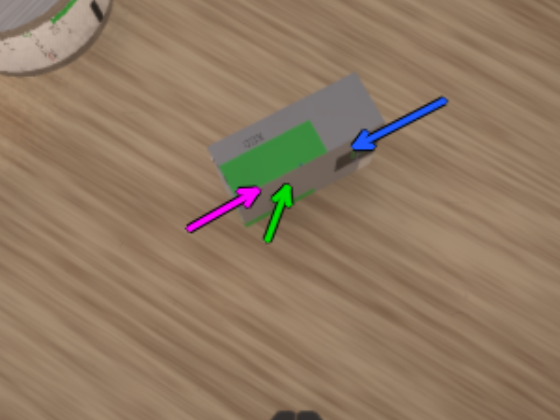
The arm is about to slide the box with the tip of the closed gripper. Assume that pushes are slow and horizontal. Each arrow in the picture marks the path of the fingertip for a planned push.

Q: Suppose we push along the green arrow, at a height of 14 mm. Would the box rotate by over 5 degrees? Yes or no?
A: Yes
